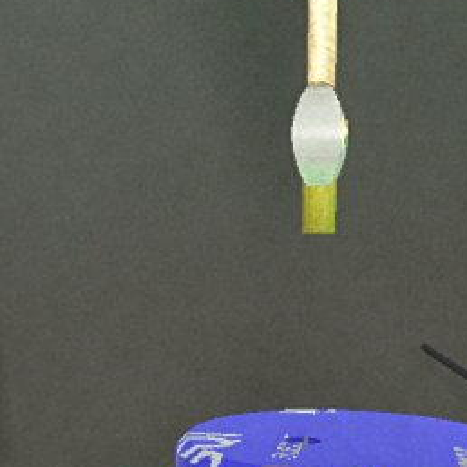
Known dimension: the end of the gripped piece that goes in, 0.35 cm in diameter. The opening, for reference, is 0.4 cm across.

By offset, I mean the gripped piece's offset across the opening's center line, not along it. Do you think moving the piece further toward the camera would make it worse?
No
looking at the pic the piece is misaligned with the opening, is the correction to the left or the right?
to the left
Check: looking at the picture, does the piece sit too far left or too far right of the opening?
Too far right
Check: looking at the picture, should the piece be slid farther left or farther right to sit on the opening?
Farther left
